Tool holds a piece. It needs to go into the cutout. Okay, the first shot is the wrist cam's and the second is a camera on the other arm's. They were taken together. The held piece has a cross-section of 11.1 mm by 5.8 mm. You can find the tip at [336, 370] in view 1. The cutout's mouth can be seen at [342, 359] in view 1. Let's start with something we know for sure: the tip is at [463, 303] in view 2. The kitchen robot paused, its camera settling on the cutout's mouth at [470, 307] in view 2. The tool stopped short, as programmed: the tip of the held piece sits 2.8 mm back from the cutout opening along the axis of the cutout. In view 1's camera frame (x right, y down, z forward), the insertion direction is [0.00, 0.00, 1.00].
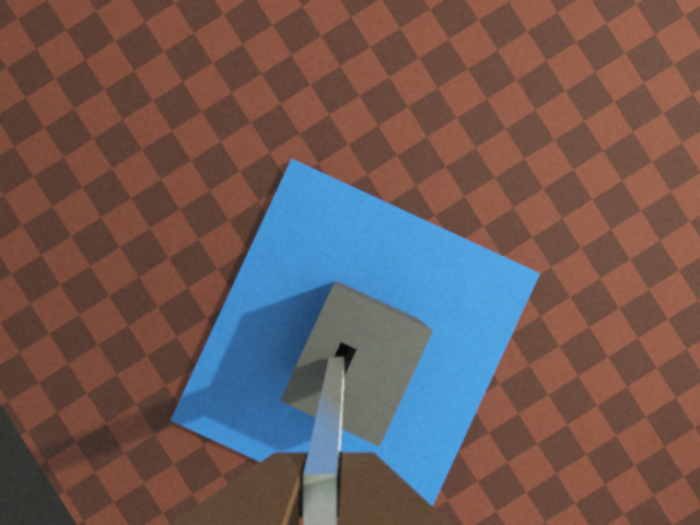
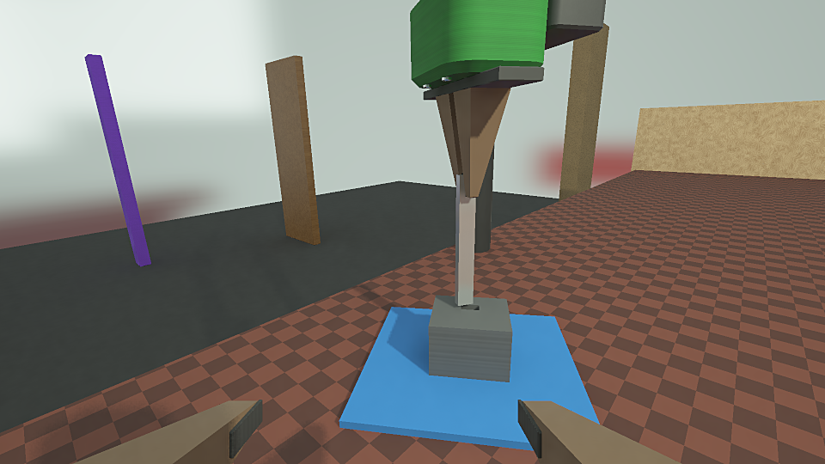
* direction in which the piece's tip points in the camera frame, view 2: [0.02, 0.96, 0.28]
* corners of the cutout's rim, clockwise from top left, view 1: [340, 341], [357, 349], [344, 377], [327, 369]
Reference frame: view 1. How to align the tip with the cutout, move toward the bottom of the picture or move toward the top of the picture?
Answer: up
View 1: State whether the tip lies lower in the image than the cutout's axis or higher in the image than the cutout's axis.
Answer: lower
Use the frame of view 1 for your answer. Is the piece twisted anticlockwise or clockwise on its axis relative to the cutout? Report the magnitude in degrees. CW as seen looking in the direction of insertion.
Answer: anticlockwise, 25 deg
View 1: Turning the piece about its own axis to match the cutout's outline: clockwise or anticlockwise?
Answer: clockwise
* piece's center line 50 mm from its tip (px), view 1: [330, 419]
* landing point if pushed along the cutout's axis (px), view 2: [463, 306]
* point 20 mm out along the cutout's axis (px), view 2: [470, 280]
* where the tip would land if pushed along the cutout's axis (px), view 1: [336, 369]
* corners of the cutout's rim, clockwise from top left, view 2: [461, 304], [479, 305], [479, 310], [460, 309]
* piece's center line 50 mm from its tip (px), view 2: [465, 234]
